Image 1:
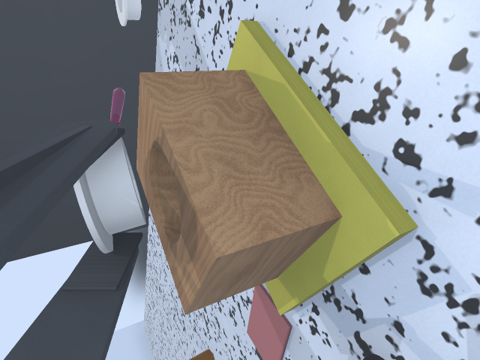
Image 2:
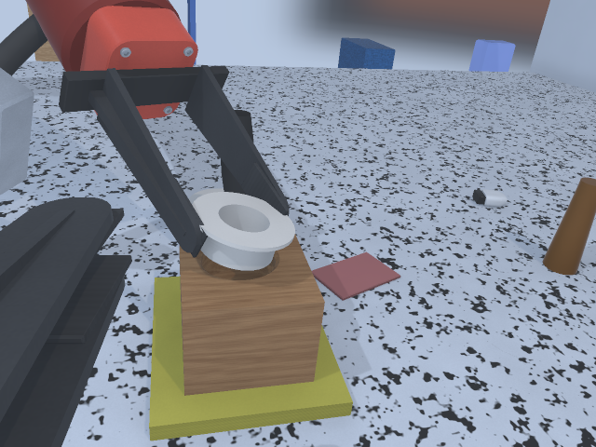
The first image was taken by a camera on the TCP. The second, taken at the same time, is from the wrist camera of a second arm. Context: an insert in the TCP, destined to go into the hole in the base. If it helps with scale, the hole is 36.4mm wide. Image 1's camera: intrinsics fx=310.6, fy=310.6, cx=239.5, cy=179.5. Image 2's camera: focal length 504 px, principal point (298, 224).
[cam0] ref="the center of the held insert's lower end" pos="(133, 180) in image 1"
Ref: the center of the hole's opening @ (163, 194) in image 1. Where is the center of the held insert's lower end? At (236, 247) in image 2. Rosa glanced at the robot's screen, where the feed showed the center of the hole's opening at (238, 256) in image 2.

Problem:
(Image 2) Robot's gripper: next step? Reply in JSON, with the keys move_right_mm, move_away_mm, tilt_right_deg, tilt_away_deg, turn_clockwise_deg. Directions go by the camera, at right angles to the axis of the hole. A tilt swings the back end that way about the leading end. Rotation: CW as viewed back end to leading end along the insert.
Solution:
{"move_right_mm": 1.3, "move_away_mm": 7.8, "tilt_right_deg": -12, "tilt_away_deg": 1, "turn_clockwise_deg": 0}

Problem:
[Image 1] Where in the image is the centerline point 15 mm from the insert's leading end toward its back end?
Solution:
(93, 191)

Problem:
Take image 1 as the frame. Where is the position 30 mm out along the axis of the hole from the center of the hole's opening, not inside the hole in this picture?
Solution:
(81, 211)

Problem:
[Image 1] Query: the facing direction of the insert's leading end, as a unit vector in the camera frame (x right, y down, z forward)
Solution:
[0.92, -0.26, 0.28]

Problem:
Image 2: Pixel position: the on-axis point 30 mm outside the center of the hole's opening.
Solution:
(240, 201)

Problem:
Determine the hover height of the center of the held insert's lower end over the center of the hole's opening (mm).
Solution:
9.8 mm

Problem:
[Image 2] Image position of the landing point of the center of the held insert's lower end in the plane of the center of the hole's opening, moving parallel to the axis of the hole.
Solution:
(235, 265)

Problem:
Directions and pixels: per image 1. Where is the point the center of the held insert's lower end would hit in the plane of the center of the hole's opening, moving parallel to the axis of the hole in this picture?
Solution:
(158, 176)
